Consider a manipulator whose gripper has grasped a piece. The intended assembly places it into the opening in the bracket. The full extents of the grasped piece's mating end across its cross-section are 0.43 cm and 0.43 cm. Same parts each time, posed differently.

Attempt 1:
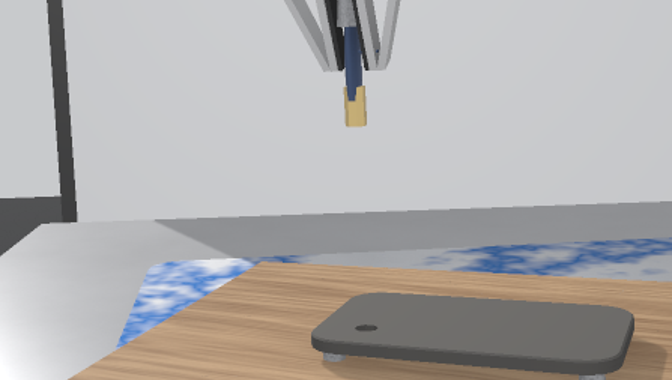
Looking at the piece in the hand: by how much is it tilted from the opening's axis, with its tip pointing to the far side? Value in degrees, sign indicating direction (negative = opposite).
0.0
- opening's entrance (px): (366, 328)
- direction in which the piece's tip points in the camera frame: [0.06, 1.00, 0.08]

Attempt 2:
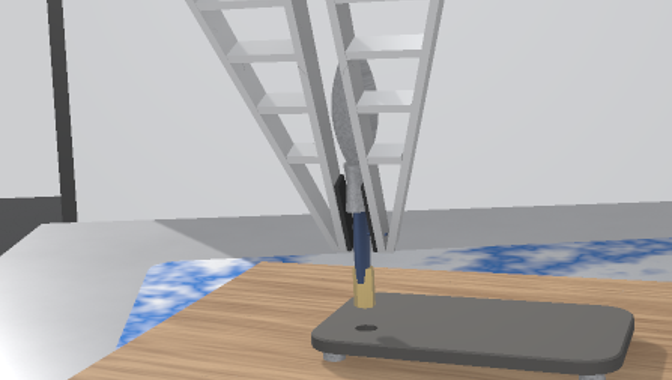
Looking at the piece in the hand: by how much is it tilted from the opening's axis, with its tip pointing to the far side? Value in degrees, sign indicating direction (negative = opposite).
0.0
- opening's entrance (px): (366, 328)
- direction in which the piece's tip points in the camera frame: [0.06, 1.00, 0.08]

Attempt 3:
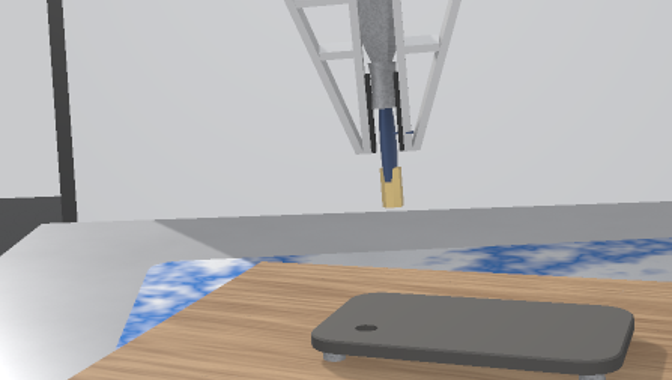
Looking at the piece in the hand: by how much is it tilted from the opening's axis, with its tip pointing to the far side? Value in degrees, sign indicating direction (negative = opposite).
-4.7
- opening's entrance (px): (366, 328)
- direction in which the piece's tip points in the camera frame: [0.08, 1.00, -0.01]

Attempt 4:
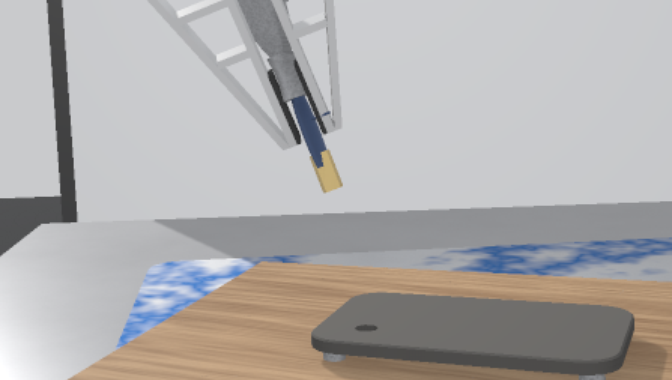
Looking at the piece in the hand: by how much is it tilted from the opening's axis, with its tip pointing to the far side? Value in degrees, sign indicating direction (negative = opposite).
-7.8
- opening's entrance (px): (366, 328)
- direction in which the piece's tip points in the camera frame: [0.35, 0.93, -0.09]

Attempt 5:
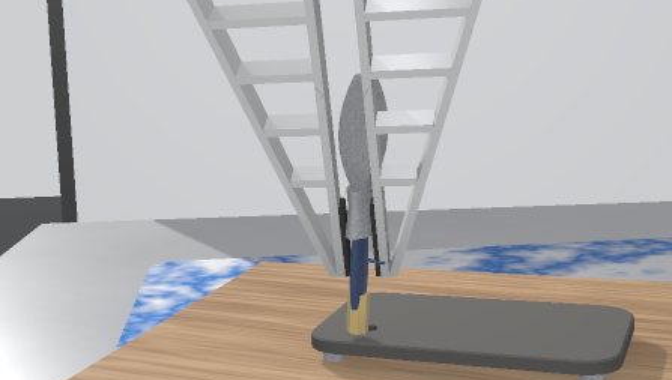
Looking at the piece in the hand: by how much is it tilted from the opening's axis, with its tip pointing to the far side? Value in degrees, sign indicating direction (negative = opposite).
3.4
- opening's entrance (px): (366, 328)
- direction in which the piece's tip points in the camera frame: [-0.01, 0.99, 0.15]

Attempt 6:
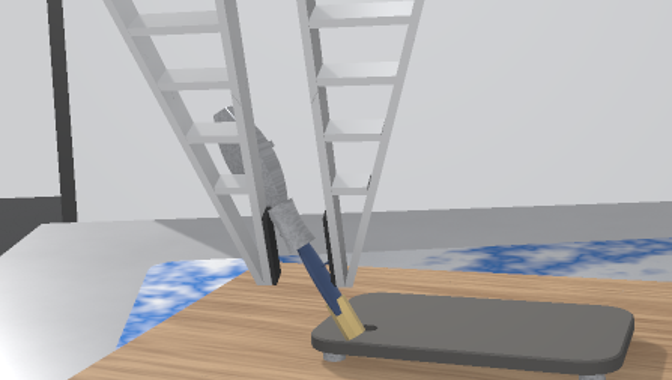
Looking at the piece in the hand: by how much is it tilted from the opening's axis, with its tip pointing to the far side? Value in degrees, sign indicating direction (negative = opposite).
-10.3
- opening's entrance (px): (366, 328)
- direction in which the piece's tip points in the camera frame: [0.50, 0.85, -0.15]

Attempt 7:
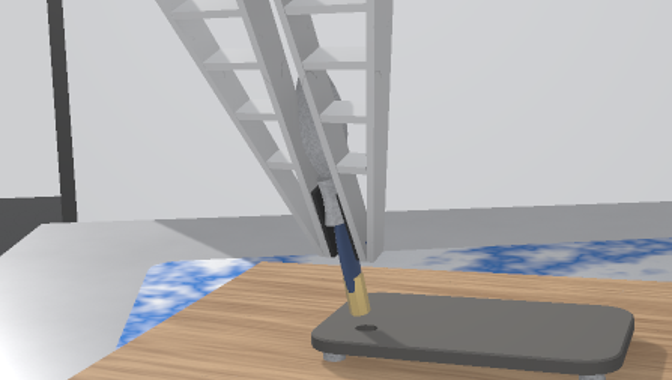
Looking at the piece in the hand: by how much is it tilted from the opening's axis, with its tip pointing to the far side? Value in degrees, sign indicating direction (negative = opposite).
3.4
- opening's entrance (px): (366, 328)
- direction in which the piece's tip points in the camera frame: [0.21, 0.97, 0.12]

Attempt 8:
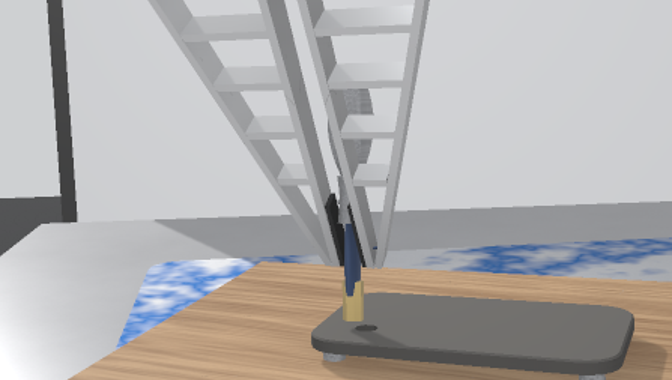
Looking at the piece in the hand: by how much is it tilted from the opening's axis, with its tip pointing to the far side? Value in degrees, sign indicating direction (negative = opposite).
-5.7
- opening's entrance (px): (366, 328)
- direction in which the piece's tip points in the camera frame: [0.01, 1.00, -0.02]
